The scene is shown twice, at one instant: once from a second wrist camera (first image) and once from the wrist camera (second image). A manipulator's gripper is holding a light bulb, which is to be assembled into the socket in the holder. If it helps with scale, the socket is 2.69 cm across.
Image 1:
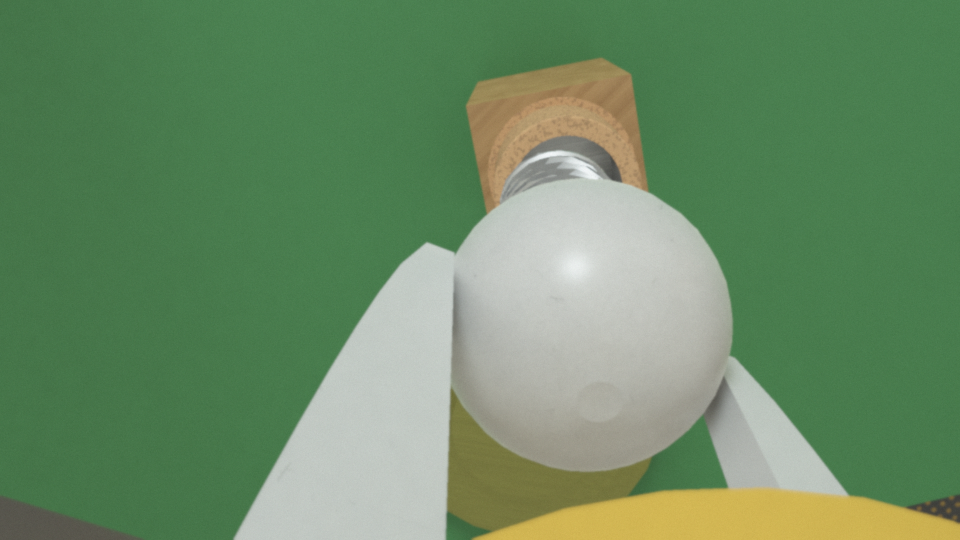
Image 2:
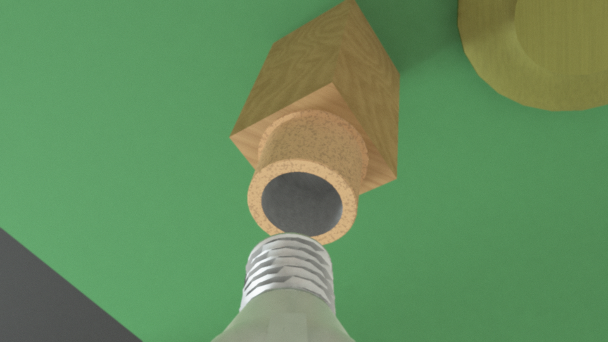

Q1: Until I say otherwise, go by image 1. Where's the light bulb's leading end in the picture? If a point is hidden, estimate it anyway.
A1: (557, 204)
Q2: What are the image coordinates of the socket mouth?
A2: (567, 190)
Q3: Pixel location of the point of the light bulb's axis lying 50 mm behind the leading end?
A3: (579, 308)
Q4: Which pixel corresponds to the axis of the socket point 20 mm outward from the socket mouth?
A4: (572, 207)
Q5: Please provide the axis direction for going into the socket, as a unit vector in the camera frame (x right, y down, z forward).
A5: [0.04, -0.27, 0.96]
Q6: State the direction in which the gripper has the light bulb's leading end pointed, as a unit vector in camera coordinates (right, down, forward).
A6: [0.00, -0.43, 0.91]
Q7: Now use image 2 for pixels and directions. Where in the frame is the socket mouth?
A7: (301, 205)
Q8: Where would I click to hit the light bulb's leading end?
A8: (289, 265)
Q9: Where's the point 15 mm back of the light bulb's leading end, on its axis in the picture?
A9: (288, 299)
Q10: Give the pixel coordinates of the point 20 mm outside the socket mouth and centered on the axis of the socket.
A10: (291, 246)
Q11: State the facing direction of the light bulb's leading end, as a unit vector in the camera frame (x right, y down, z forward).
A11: [0.01, -0.50, 0.87]
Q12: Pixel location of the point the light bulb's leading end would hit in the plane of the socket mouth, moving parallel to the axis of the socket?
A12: (301, 214)
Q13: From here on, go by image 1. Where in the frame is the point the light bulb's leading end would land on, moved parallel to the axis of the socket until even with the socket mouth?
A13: (552, 184)
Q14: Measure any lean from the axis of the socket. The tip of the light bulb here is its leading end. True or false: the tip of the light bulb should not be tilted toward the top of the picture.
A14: True
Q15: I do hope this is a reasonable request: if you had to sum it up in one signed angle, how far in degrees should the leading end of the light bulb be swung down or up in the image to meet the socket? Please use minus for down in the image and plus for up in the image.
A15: -9°
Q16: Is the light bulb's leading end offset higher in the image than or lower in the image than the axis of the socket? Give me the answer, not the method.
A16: Higher
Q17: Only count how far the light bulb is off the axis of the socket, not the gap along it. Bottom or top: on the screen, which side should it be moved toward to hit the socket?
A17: bottom
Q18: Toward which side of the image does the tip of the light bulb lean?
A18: Left
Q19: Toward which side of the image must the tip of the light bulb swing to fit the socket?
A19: Right
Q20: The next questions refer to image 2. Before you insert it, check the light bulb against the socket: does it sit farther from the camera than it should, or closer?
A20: Farther
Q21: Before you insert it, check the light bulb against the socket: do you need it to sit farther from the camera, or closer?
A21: Closer
